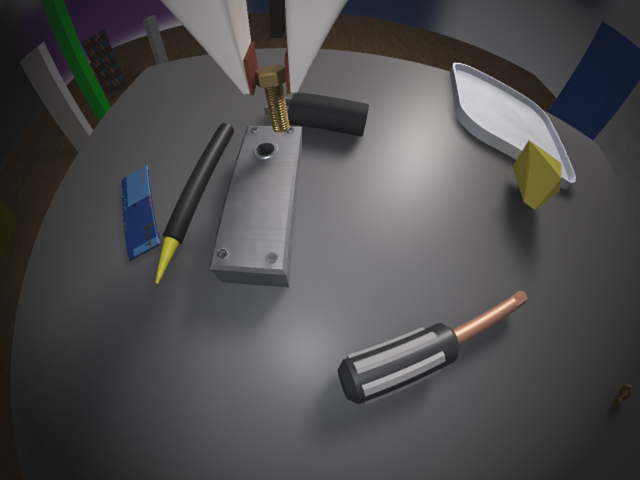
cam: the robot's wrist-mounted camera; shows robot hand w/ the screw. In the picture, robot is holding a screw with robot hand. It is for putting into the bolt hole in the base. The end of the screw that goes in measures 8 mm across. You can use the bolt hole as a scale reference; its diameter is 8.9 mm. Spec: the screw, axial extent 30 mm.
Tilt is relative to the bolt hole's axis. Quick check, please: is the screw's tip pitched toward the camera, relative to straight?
Yes
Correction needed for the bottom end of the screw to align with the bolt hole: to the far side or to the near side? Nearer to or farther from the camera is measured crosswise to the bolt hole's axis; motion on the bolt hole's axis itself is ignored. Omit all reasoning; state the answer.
near side
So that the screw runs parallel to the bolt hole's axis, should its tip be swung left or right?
left
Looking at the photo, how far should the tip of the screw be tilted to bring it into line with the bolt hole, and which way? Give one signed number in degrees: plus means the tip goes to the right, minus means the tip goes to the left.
-5°
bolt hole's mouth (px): (265, 148)
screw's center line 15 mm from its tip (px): (275, 100)
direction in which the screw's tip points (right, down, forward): [0.06, 0.55, 0.83]
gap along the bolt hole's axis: 0.008 m
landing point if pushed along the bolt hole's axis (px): (282, 141)
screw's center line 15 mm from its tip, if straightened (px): (279, 102)
